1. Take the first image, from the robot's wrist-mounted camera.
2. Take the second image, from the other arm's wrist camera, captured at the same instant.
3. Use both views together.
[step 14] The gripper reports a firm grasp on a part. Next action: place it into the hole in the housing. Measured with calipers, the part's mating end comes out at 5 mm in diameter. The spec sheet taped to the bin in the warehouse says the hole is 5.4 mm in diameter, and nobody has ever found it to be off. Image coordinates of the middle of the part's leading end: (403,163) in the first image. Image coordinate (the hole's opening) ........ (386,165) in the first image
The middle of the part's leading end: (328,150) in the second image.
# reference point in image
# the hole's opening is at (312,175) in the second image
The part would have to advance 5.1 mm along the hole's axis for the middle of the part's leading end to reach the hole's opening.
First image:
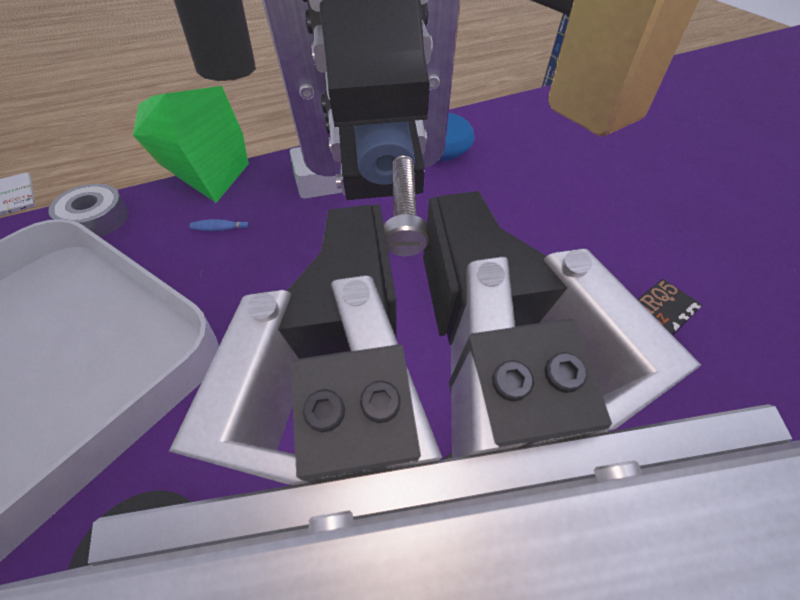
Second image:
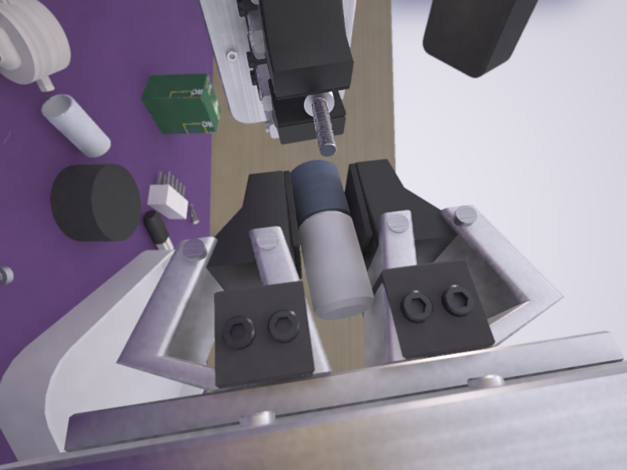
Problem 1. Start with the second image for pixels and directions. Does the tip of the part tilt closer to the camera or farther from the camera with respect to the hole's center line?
closer
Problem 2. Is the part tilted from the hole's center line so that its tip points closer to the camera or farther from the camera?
closer
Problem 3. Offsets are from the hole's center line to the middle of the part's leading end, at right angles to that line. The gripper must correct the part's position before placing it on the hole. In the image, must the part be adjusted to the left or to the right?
To the left
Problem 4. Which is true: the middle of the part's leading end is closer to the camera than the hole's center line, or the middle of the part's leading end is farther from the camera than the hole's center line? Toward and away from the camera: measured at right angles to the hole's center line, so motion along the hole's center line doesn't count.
closer
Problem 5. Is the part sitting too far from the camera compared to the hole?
No
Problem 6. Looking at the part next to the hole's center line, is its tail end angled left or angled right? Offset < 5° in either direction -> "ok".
ok
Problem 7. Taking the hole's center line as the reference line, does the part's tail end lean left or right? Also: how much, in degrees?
right, 4°
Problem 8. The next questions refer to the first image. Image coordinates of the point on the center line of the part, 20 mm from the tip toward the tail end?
(405,228)
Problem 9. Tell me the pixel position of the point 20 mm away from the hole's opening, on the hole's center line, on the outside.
(395,230)
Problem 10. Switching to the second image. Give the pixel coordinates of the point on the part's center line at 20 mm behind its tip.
(319,105)
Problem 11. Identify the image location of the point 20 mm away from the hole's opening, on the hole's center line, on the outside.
(300,123)
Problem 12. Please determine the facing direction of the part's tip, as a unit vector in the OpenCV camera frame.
[0.11, 0.84, -0.53]
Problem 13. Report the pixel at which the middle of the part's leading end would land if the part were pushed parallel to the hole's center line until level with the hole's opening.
(332,165)
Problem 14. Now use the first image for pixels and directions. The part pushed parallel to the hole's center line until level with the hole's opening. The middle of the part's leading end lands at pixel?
(400,147)
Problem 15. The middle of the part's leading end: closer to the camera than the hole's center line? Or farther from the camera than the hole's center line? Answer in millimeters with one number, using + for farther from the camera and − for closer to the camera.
-5.0
